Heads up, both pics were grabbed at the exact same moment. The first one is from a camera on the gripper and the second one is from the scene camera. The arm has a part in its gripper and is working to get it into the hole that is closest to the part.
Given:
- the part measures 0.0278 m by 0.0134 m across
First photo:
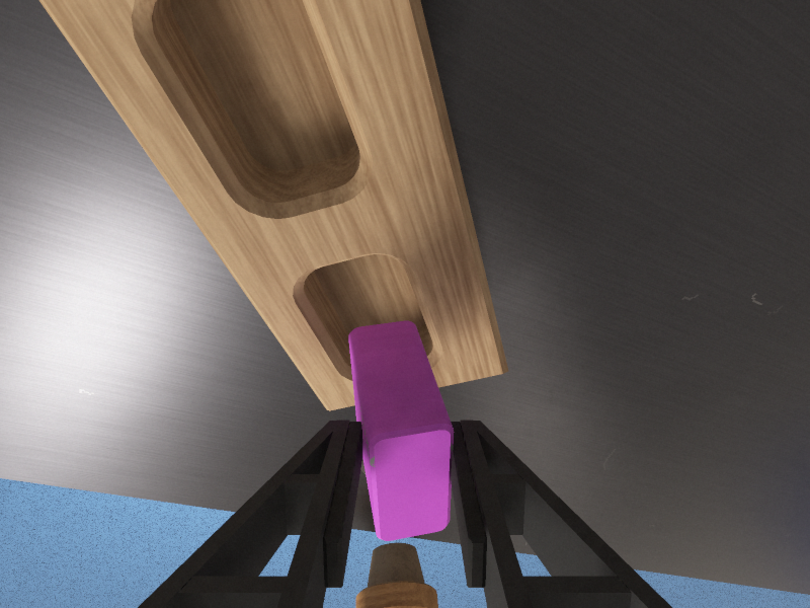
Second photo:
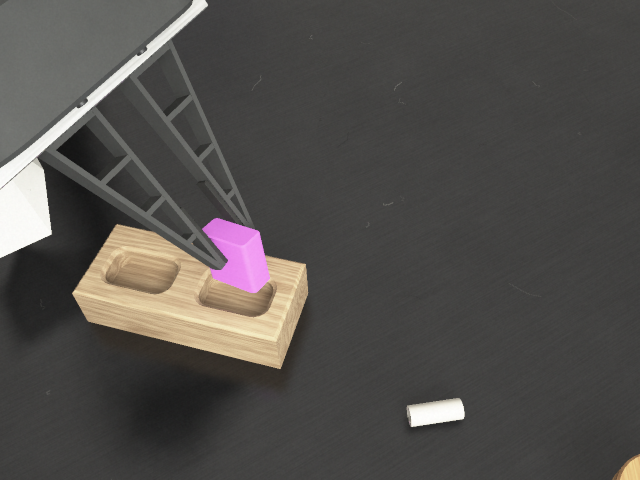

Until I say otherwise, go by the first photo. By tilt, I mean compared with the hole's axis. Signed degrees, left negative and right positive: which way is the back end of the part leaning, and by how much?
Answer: +8°
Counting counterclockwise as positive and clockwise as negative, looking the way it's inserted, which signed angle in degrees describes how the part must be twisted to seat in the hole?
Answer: 16°
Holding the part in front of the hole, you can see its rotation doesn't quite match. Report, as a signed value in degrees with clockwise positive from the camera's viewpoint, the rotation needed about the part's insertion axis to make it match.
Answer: -16 degrees
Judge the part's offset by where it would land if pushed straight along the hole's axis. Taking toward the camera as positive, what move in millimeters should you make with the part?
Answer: 4 mm
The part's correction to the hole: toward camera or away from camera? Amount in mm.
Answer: Toward camera, 4 mm.
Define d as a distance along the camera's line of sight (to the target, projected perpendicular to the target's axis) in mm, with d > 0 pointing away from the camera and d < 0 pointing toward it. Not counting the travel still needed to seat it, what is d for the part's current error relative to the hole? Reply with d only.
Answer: 4
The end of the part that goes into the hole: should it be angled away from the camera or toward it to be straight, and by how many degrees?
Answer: Toward the camera, 11°
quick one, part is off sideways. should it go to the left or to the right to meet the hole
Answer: to the left
